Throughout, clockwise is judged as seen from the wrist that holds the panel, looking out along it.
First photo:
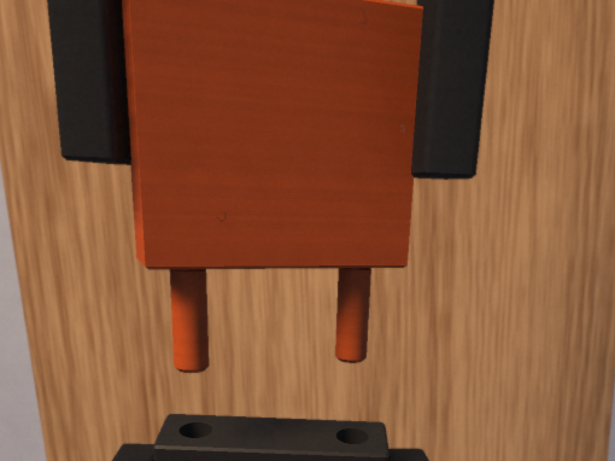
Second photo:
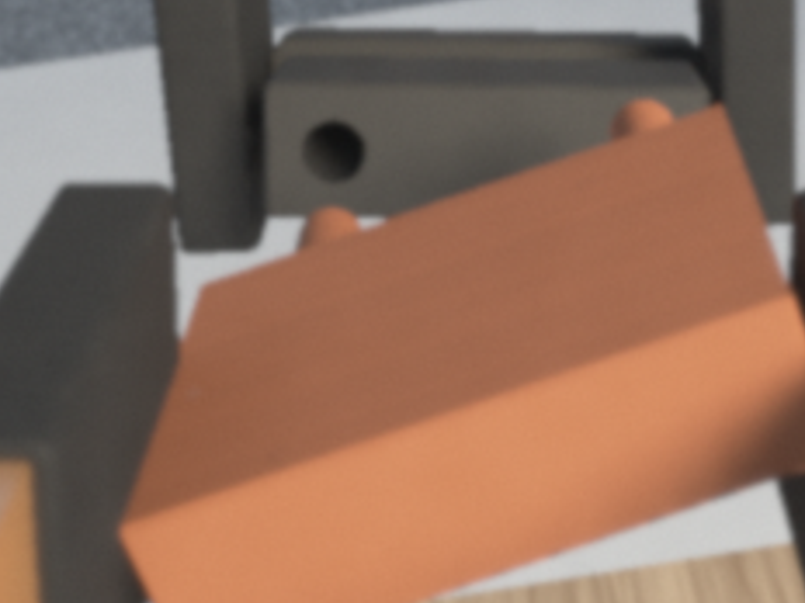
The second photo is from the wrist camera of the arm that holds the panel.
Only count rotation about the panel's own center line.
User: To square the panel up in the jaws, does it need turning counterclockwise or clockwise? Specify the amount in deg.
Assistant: Clockwise, 21°
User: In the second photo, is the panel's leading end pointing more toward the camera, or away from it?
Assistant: Away
